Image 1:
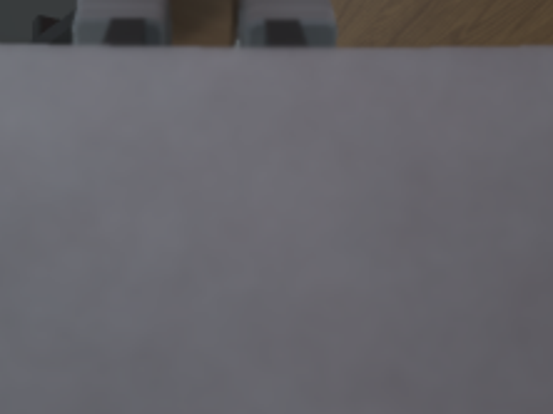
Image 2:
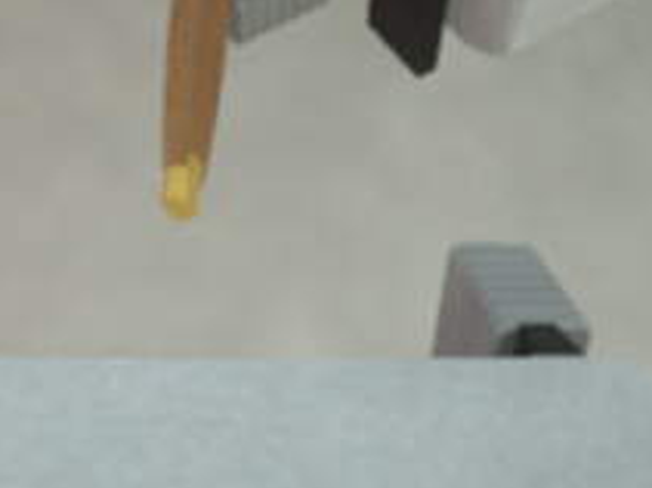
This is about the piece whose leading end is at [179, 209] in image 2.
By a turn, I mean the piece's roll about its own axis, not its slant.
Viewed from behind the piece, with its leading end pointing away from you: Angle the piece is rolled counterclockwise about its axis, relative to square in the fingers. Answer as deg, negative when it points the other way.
-20

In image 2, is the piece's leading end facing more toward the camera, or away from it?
Toward
